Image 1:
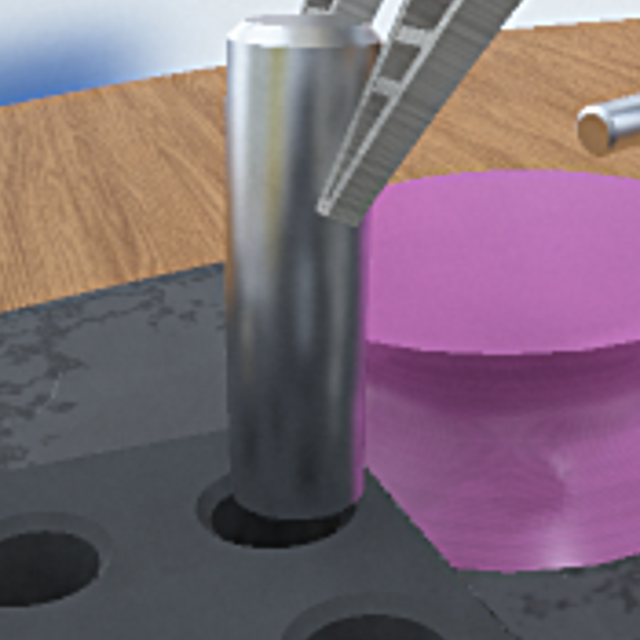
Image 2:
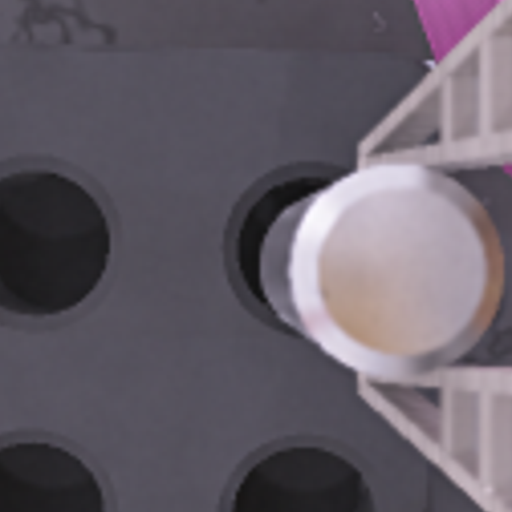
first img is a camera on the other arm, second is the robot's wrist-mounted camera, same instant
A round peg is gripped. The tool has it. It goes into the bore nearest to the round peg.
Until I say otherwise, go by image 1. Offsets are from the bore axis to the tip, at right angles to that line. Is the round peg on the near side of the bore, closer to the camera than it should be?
Yes

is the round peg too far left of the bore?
no

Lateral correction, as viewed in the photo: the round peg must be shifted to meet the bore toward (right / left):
Left

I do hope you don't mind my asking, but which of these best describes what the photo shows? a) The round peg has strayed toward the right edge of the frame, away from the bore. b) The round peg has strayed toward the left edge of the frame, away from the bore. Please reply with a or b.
a
